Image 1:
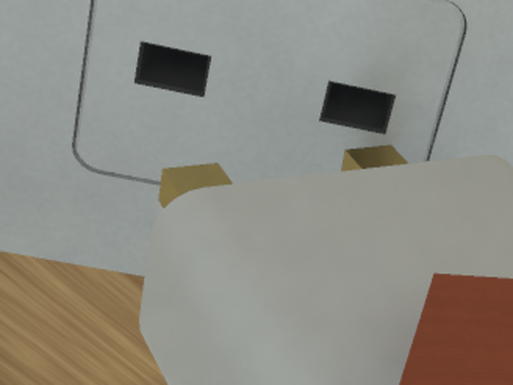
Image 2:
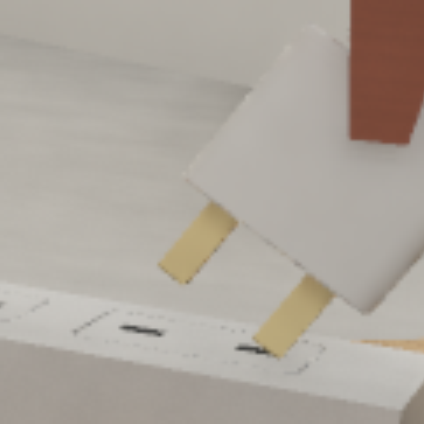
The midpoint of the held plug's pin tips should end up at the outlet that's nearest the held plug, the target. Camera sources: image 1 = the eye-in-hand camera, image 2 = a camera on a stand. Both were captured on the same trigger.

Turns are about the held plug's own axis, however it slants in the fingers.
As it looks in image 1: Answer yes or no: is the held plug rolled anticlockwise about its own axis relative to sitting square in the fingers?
No

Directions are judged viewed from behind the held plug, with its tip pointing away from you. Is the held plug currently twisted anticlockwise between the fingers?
No

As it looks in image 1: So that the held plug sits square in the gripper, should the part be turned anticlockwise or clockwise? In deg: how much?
Anticlockwise, 8°
